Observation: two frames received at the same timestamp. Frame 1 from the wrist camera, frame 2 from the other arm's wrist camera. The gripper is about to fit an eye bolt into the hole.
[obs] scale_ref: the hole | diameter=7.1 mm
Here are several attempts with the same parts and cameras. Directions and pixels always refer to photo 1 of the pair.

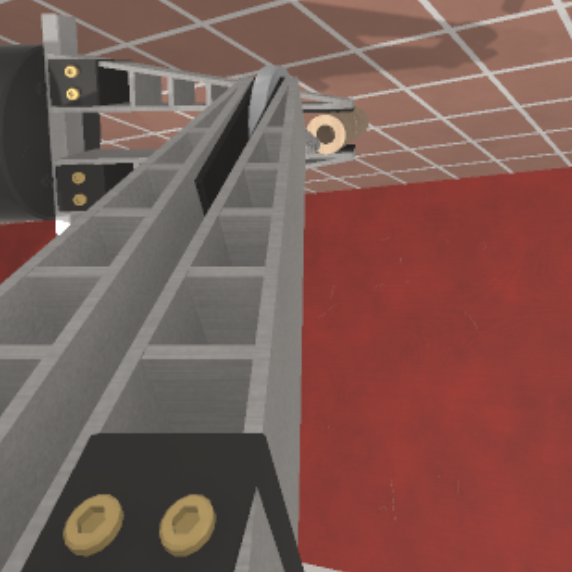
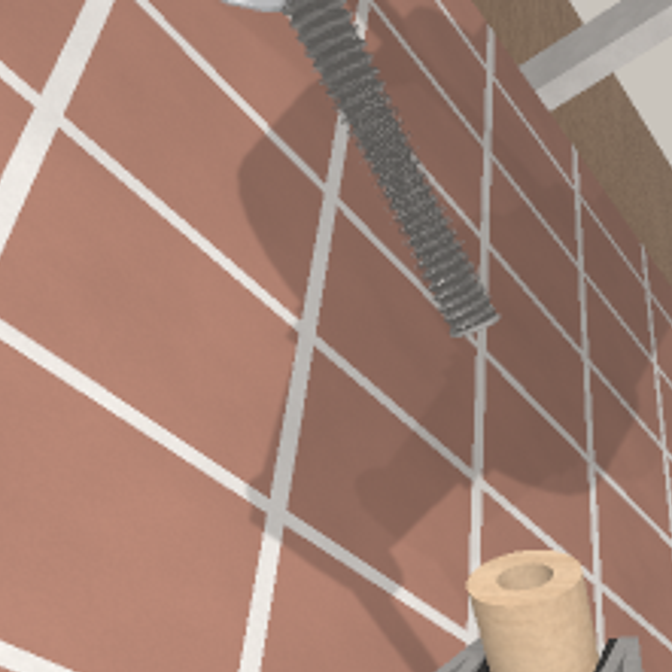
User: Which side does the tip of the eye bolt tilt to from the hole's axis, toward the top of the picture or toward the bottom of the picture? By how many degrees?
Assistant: down, 17 deg
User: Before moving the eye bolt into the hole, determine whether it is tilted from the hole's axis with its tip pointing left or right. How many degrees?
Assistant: left, 2 deg
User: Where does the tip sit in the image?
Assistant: (310, 145)
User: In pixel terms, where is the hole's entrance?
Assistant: (325, 134)

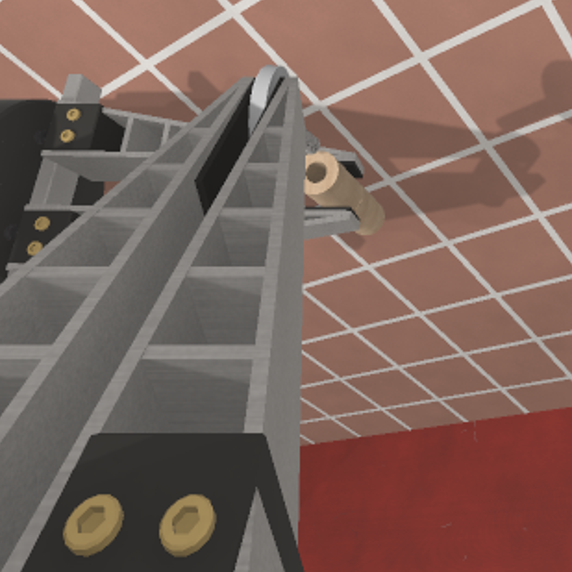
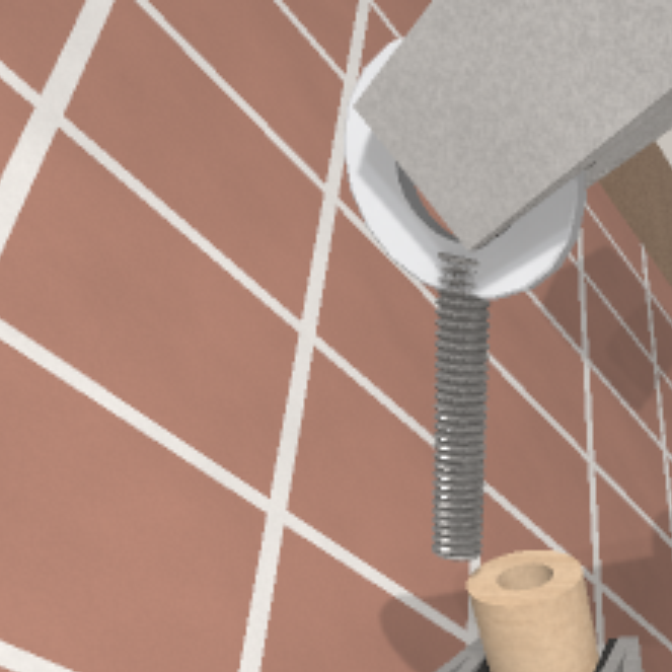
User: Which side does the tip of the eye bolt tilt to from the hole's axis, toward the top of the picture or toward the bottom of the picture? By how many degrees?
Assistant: up, 12 deg
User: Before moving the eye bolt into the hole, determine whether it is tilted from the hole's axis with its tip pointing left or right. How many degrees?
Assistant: left, 10 deg
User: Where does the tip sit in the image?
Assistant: (310, 145)
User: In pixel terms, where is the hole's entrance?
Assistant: (316, 172)

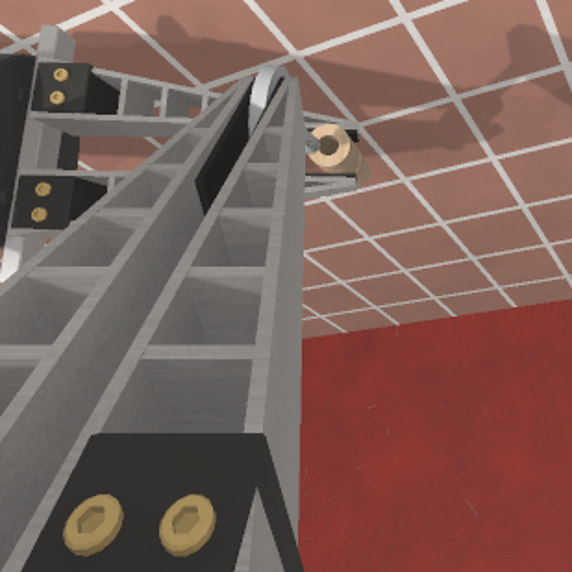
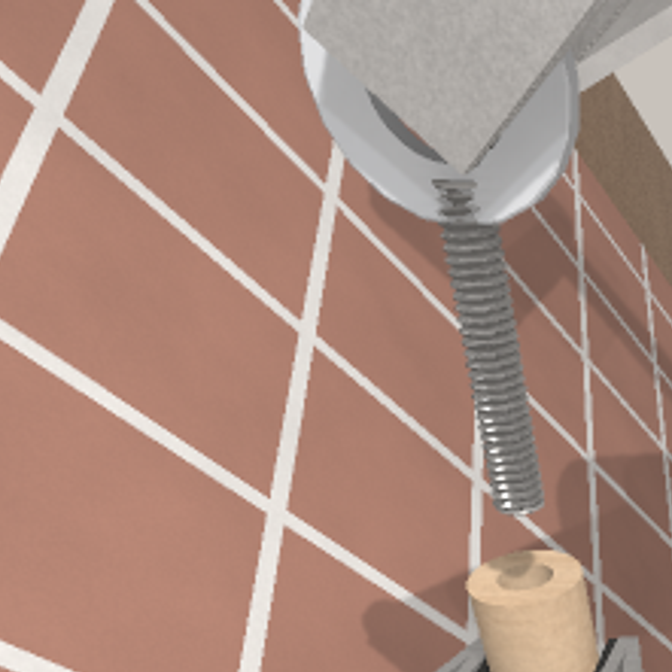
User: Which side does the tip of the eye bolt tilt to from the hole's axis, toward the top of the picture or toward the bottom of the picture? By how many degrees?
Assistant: up, 2 deg
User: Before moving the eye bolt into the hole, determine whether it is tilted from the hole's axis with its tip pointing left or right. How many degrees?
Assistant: 0 deg
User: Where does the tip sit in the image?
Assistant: (310, 145)
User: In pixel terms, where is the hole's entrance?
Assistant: (328, 145)

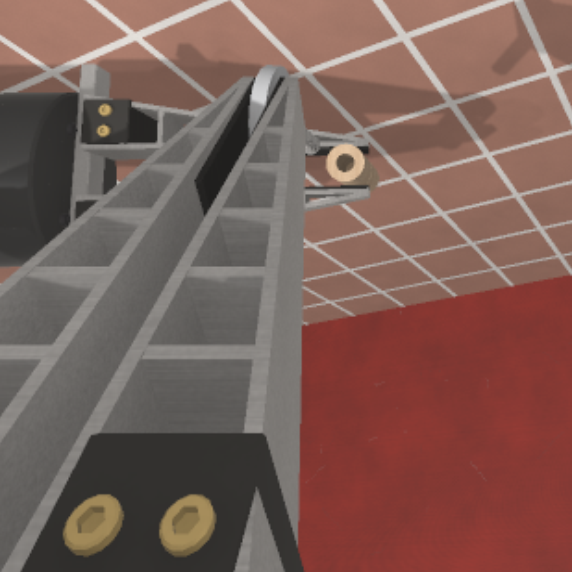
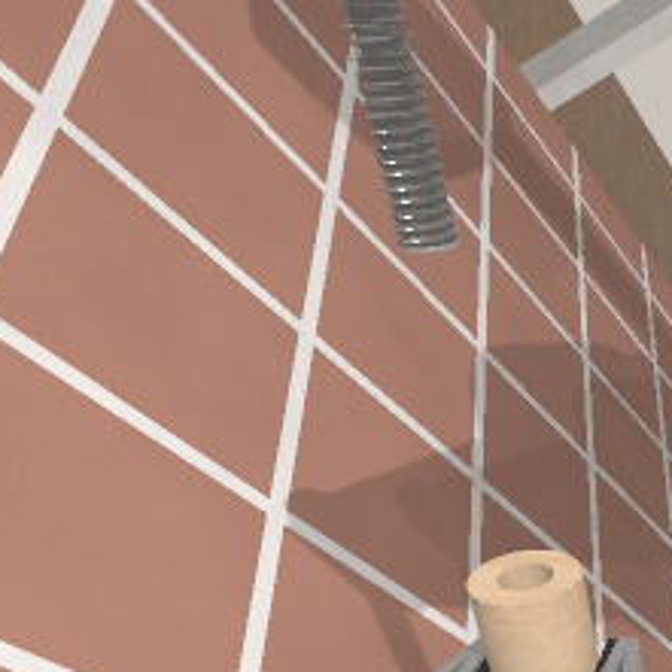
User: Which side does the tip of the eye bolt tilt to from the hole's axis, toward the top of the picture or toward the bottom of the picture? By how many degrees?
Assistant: 0 deg
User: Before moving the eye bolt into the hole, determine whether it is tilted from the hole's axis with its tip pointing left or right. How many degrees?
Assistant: 0 deg
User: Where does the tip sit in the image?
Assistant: (310, 145)
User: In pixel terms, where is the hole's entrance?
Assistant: (345, 162)

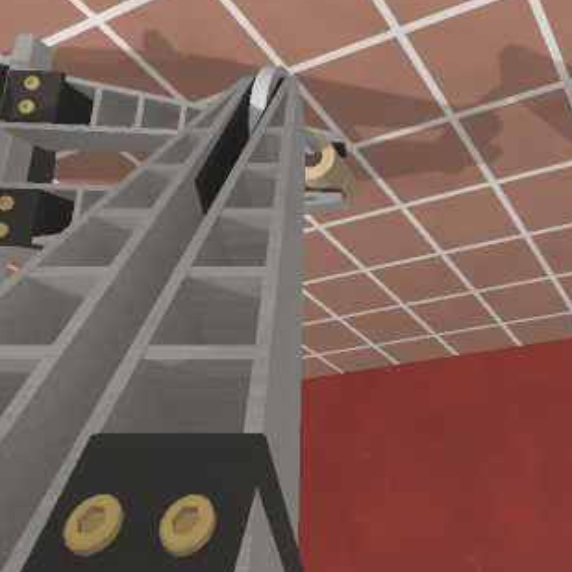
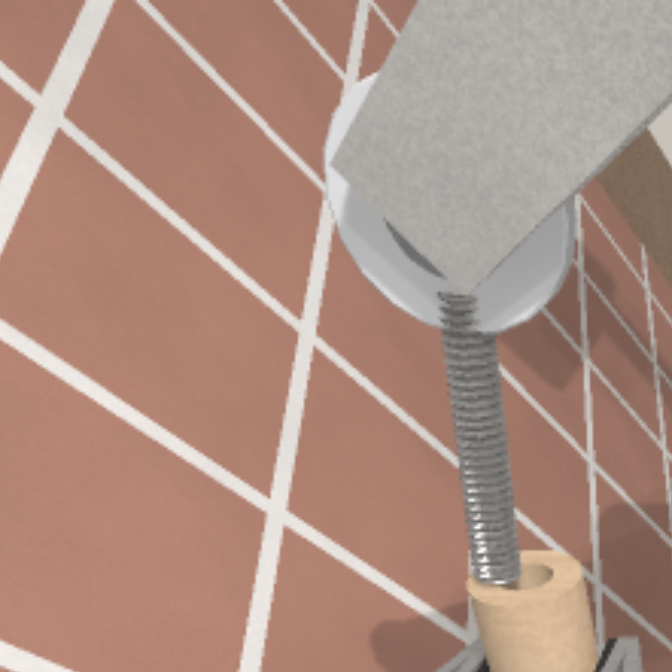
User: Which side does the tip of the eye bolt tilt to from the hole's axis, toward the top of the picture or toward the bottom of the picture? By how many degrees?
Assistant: up, 6 deg
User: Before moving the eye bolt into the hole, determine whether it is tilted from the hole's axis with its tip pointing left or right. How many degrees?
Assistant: left, 1 deg
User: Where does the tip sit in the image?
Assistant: (310, 145)
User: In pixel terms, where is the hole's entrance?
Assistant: (311, 156)

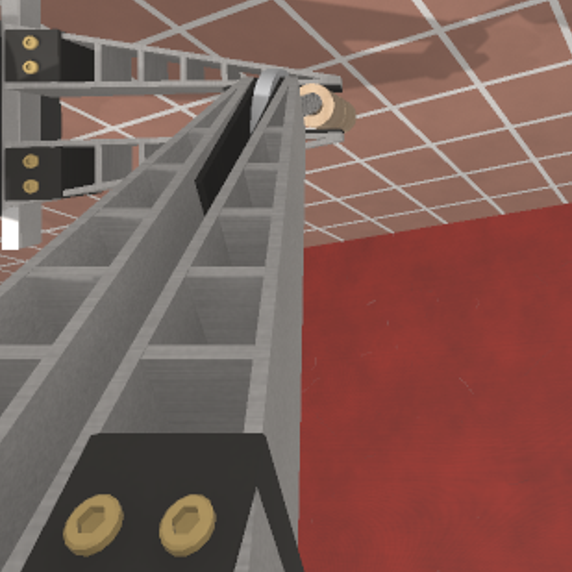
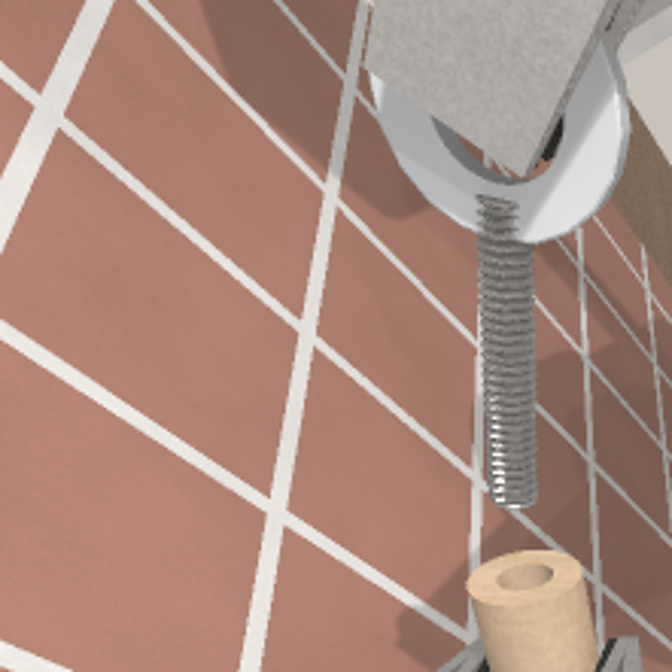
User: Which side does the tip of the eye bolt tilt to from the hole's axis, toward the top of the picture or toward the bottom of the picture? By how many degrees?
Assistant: up, 11 deg
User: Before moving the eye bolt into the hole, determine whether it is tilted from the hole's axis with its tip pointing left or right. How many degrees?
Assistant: right, 1 deg
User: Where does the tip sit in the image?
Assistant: (312, 101)
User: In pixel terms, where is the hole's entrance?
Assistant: (312, 105)
